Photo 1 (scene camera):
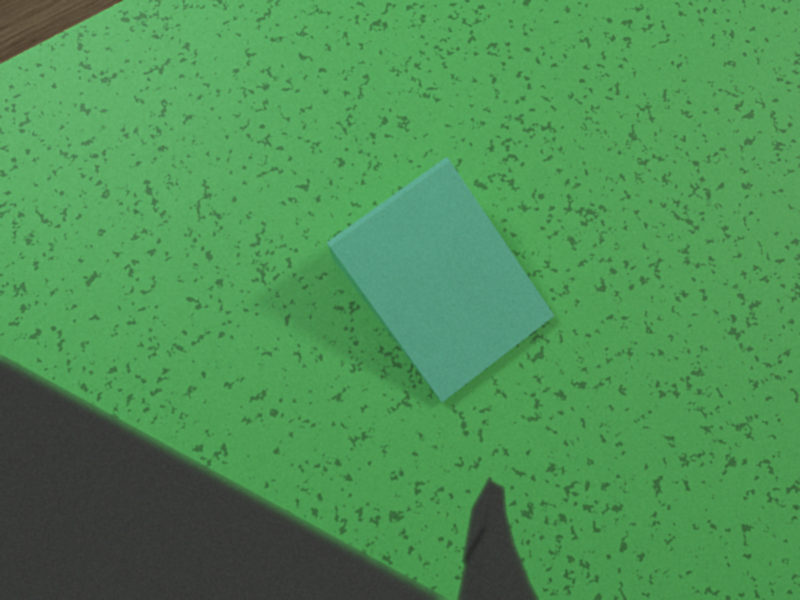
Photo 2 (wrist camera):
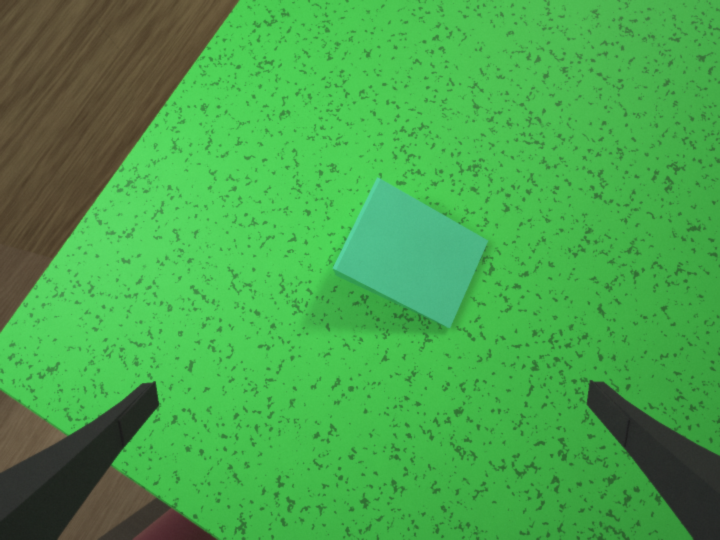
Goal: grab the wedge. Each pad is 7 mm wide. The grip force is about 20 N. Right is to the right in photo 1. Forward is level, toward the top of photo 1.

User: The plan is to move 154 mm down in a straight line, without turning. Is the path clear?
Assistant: No.
